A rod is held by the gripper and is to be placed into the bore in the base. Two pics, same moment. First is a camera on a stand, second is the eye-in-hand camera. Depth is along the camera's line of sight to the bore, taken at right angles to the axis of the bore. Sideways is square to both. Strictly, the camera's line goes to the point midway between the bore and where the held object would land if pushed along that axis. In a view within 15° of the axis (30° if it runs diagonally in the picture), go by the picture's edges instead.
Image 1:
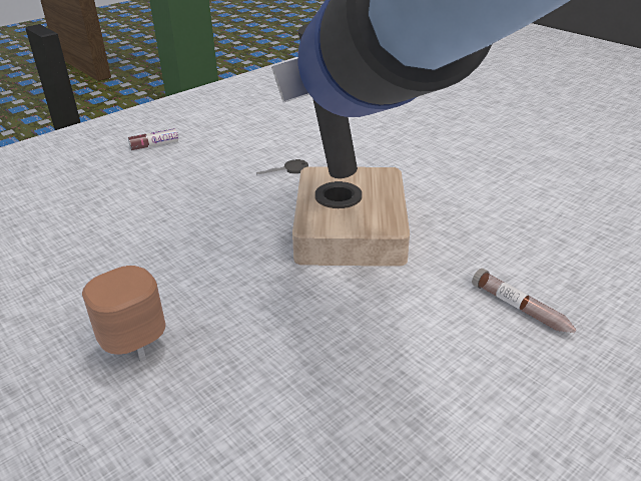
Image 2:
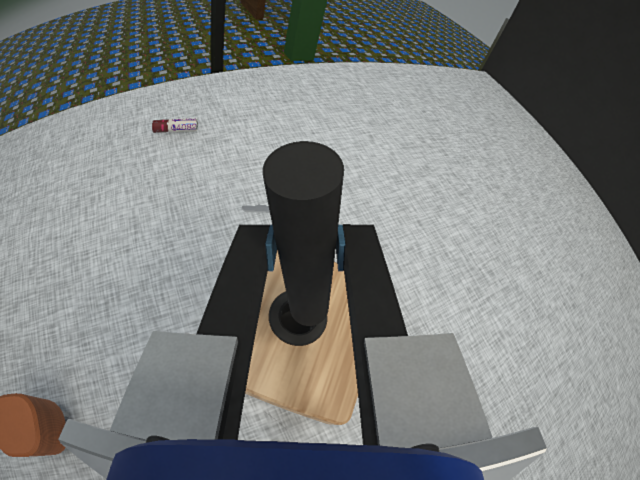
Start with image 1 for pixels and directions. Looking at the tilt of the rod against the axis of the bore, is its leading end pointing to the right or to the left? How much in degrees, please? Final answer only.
right, 9.9 deg
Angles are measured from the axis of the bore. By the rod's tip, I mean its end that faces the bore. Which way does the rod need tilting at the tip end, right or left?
Left
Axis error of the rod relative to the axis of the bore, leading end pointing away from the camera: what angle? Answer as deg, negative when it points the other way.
4.0
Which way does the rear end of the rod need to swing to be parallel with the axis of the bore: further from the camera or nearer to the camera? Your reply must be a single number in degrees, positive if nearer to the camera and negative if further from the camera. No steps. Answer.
-4.0
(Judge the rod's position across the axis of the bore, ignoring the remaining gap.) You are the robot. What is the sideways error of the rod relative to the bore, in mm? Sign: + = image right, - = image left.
+3.8 mm
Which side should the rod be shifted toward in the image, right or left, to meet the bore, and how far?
Left, 3.8 mm
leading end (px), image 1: (343, 170)
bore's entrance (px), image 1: (338, 193)
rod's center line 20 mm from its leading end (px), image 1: (338, 149)
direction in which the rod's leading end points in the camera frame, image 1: [0.19, 0.76, 0.62]
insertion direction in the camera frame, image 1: [0.02, 0.82, 0.58]
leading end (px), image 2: (309, 307)
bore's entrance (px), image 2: (298, 316)
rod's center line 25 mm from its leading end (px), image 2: (308, 292)
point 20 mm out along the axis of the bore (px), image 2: (303, 306)
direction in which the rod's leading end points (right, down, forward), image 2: [0.00, 0.51, 0.86]
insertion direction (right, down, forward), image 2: [-0.19, 0.51, 0.84]
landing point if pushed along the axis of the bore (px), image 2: (303, 318)
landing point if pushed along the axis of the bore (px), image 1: (343, 192)
